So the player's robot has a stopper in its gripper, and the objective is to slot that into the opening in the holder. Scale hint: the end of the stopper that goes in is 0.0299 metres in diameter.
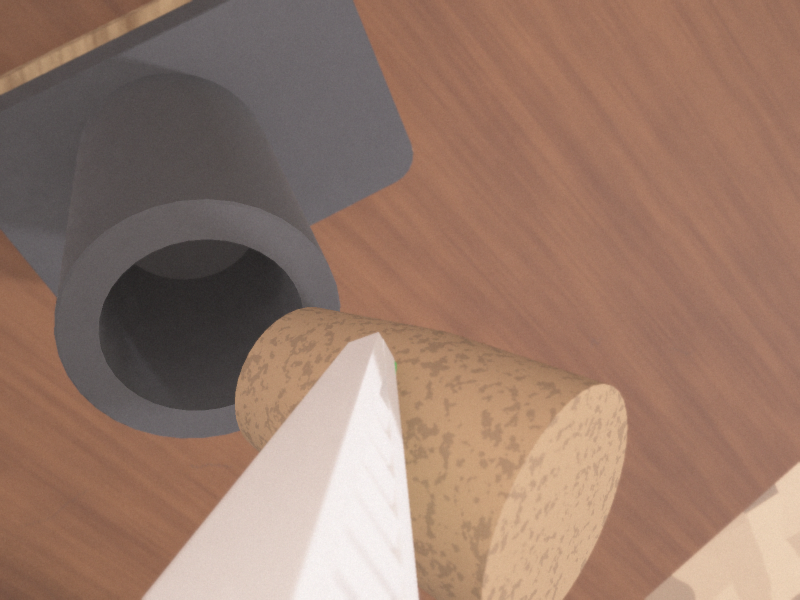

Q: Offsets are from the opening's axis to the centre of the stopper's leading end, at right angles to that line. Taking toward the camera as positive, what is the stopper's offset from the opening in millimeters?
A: -6.9 mm
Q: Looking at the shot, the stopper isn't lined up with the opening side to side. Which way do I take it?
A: Left
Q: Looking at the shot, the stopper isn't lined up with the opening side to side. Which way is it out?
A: Right
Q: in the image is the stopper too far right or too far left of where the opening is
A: too far right
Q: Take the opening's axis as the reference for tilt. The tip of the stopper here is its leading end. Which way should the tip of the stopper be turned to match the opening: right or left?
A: Right
